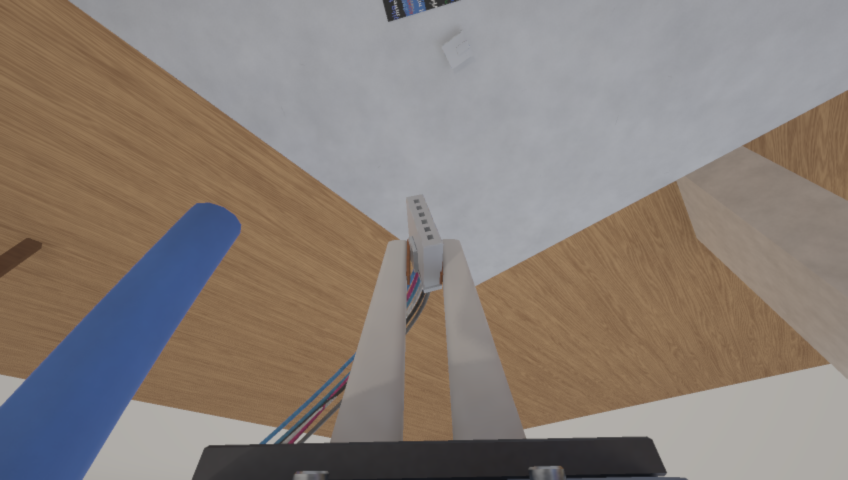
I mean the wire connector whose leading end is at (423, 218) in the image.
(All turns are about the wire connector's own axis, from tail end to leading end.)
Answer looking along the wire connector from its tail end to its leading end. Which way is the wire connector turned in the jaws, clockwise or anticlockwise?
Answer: Clockwise
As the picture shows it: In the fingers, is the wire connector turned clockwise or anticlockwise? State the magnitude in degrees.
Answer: Anticlockwise, 14°
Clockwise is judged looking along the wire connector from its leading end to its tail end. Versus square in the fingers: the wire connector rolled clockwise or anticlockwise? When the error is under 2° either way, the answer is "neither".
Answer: Anticlockwise
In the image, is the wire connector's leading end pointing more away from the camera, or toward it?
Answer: Toward
